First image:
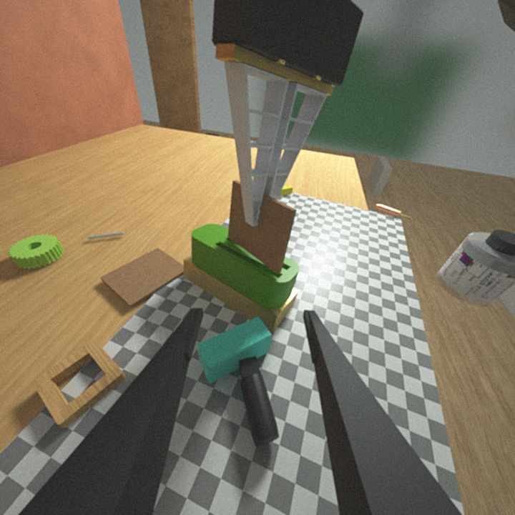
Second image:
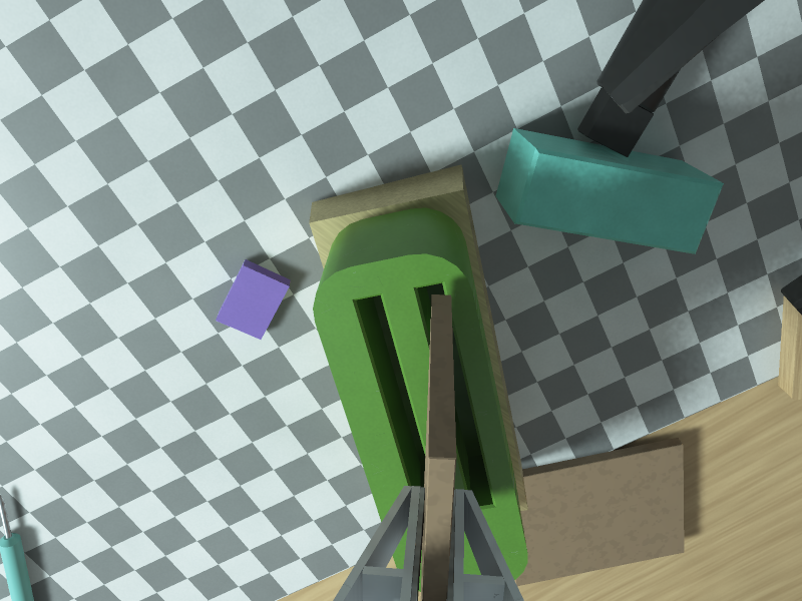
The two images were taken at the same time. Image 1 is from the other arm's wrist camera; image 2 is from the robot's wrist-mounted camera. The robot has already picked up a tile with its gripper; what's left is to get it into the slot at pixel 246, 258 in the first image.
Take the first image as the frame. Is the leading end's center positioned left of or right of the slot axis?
right
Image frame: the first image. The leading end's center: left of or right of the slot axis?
right
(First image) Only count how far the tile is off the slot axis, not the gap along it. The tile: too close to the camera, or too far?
Too far
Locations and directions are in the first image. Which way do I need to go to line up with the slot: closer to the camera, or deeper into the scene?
Closer to the camera.
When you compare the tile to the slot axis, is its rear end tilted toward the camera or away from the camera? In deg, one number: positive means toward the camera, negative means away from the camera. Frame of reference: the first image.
-1.7
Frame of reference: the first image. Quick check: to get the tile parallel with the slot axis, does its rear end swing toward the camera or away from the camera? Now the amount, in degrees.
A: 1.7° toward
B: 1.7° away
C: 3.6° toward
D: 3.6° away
A
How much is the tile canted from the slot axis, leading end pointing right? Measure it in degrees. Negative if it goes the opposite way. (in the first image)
0.4
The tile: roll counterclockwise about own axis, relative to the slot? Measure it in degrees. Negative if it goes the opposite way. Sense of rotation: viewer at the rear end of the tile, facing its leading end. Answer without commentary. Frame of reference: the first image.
-14.2
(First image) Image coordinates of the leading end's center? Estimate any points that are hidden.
(252, 253)
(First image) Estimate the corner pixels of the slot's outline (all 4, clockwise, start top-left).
(215, 243), (219, 241), (282, 274), (278, 277)
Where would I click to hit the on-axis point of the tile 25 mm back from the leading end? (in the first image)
(256, 228)
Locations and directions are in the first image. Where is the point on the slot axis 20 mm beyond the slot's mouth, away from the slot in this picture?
(249, 239)
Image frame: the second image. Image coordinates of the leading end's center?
(435, 414)
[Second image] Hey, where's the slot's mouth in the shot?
(458, 406)
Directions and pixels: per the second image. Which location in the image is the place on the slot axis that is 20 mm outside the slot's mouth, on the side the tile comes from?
(462, 458)
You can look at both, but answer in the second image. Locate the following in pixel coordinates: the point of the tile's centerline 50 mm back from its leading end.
(434, 580)
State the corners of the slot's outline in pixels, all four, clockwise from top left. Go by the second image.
(417, 289), (442, 284), (493, 505), (472, 509)
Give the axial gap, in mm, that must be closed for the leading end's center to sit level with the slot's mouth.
3.3 mm
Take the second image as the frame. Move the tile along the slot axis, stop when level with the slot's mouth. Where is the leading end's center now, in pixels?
(435, 406)
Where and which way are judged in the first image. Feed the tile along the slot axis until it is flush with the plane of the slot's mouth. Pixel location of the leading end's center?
(251, 256)
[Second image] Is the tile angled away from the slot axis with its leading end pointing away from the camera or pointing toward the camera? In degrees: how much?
toward, 1.4°
